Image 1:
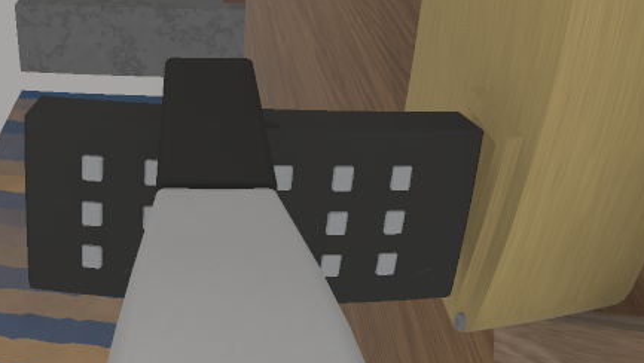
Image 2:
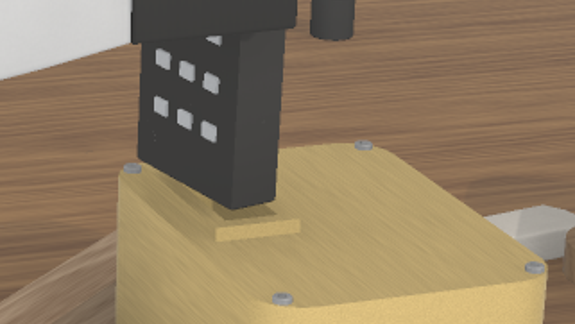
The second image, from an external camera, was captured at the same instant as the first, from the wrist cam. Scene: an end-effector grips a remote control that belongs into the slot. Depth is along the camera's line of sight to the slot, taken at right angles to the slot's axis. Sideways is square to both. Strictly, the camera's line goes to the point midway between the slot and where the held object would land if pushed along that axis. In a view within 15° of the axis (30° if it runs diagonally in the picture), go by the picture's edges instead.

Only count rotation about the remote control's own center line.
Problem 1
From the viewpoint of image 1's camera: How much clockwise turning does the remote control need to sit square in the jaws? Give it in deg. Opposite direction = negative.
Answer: 13

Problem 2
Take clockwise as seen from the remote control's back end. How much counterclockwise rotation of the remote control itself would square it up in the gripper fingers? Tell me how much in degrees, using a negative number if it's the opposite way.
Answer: -13
